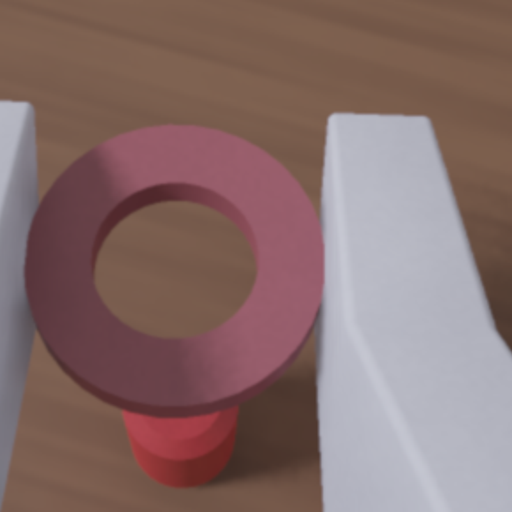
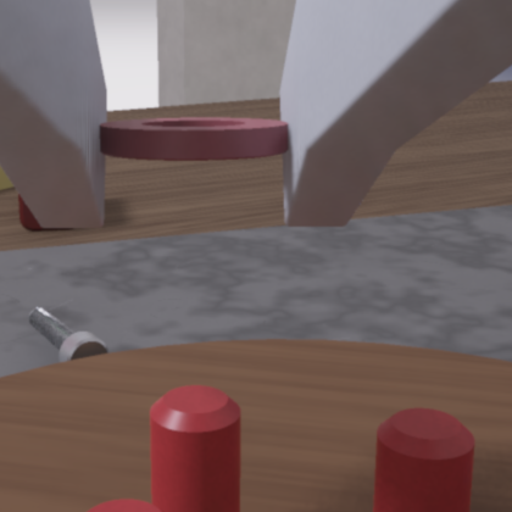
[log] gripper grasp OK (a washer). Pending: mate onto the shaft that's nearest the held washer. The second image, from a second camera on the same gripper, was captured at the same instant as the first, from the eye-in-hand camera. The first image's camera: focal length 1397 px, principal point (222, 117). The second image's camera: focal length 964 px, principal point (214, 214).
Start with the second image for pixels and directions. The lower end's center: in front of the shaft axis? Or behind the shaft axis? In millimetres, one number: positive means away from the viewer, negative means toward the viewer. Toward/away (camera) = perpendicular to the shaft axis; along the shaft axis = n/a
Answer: 4
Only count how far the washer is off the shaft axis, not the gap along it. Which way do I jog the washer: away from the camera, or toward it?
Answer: toward
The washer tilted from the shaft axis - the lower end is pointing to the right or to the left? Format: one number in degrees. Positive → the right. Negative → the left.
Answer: 0
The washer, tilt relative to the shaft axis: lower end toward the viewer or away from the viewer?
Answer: Toward
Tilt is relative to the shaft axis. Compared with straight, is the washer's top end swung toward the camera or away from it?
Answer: The top end is swung away from the camera.
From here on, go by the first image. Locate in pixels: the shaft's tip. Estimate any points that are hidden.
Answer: (180, 396)
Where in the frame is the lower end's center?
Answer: (175, 275)
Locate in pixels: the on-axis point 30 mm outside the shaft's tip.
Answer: (175, 333)
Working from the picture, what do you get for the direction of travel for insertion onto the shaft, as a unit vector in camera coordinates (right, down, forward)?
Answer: [-0.01, 0.39, 0.92]
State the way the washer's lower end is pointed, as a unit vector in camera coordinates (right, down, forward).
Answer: [-0.01, 0.47, 0.88]
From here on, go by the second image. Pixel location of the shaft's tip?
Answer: (195, 398)
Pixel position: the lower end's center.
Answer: (194, 151)
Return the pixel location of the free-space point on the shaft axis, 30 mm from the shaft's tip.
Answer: (194, 208)
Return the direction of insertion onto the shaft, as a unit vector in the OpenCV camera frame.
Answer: [0.00, 0.97, 0.25]
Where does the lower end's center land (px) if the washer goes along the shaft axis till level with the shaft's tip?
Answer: (195, 388)
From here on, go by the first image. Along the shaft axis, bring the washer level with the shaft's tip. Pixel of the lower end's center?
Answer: (181, 365)
